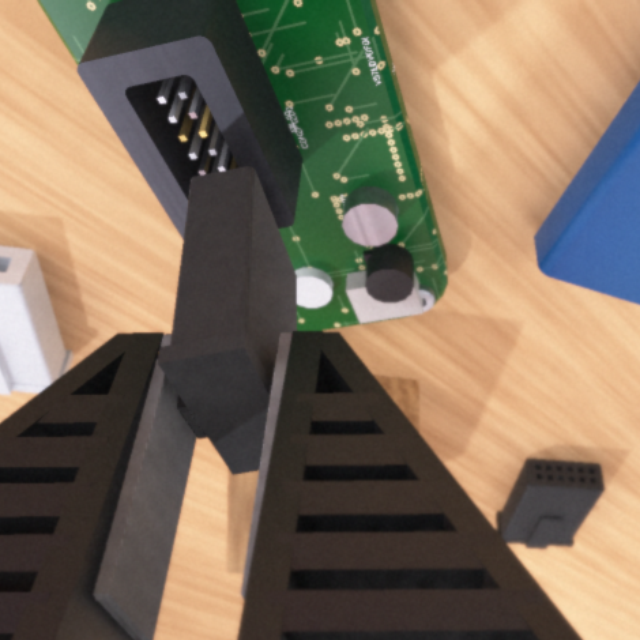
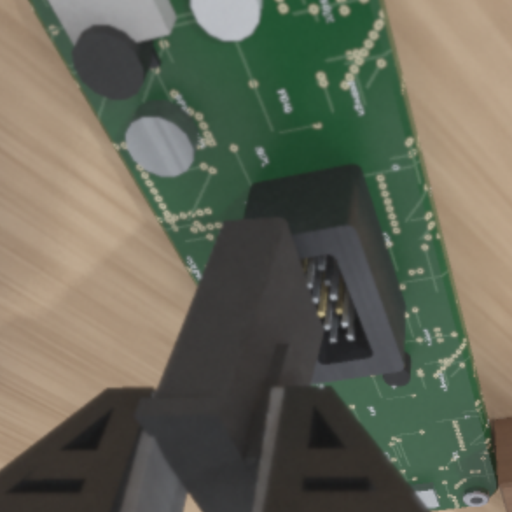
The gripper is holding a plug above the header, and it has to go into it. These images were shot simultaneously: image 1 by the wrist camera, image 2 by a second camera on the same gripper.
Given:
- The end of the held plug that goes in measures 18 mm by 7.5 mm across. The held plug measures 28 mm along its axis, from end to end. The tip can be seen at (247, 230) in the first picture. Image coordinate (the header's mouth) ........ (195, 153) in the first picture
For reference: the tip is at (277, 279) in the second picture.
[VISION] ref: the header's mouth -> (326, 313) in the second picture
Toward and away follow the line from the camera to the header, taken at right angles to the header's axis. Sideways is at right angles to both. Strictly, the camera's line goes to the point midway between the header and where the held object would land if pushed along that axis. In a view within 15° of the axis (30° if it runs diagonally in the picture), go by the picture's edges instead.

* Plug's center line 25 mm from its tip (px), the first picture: (239, 391)
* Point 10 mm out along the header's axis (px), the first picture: (179, 210)
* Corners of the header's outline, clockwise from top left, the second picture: (271, 264), (334, 252), (375, 357), (320, 365)
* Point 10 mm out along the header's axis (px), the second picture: (319, 370)
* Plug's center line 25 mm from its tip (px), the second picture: (223, 449)
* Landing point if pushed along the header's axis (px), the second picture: (280, 260)
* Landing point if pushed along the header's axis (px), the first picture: (251, 212)
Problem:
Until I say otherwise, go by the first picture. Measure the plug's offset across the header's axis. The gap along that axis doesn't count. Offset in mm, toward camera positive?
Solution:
-6 mm
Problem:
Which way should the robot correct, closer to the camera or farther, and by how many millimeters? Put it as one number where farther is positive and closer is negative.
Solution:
-6 mm
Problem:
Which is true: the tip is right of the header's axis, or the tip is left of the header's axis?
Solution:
Right
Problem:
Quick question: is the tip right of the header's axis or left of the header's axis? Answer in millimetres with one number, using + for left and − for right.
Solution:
-8
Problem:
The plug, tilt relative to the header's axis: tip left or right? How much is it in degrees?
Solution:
Left, 5°
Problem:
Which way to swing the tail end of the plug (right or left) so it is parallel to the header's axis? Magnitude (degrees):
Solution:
Left, 5°
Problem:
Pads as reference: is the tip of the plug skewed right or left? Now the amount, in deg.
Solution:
Left, 6°
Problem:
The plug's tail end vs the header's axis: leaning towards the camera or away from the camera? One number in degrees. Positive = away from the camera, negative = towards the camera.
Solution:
-3
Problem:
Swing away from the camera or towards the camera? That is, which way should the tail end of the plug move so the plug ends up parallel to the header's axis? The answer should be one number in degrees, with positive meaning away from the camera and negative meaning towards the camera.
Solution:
3
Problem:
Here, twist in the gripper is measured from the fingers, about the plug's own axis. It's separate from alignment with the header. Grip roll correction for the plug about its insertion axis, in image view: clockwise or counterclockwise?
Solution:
clockwise
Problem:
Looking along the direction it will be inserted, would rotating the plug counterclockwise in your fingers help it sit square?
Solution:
No
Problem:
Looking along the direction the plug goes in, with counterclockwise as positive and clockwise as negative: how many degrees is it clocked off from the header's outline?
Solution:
-4°
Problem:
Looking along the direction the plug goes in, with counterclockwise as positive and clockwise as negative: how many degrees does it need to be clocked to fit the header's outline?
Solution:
4°
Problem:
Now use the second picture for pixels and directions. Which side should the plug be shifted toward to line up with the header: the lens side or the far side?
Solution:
the far side
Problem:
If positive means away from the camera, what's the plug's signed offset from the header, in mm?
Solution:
-7 mm
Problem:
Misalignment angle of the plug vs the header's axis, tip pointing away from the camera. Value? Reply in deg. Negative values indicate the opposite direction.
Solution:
-2
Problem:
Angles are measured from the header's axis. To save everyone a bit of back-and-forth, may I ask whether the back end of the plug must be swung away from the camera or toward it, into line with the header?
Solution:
Toward
